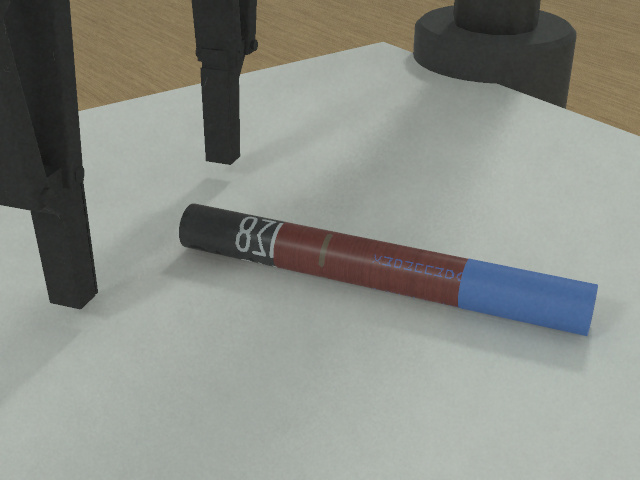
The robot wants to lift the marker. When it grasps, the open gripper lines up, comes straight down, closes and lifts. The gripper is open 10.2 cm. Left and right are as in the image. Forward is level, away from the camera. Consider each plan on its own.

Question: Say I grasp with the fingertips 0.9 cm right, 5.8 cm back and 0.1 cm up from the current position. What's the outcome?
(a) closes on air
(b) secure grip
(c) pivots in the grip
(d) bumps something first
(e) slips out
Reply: d

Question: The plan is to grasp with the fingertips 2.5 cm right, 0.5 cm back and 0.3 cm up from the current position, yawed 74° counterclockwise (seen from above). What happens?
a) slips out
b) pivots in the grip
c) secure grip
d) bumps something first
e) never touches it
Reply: d

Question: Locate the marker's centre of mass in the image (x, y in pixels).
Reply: (377, 264)

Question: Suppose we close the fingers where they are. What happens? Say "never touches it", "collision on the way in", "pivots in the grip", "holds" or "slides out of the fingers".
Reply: never touches it

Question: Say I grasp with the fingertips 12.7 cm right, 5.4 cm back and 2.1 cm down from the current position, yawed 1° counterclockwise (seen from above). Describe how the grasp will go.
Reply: A finger hits the table on the way in.

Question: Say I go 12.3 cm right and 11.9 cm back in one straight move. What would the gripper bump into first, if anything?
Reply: The marker

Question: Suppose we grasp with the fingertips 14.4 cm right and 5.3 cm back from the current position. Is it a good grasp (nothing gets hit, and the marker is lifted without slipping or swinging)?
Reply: Yes.

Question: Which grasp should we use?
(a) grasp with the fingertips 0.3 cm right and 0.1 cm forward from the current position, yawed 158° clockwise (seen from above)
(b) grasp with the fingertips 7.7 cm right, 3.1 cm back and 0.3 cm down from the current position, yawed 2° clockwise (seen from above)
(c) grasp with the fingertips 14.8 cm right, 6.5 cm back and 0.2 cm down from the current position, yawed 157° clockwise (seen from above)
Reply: (b)

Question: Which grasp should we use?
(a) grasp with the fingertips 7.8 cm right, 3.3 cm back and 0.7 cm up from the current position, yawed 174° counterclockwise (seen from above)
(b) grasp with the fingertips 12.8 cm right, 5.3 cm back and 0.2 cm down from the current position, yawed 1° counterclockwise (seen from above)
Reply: (b)

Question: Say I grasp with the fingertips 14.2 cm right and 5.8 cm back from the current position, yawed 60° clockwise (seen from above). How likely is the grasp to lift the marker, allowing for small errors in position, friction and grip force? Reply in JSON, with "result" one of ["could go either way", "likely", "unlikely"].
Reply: {"result": "unlikely"}

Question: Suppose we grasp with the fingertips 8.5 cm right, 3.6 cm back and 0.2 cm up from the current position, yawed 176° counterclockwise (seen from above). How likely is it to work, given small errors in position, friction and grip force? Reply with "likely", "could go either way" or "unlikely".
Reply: could go either way

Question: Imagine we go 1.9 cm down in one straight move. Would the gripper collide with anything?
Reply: Yes.
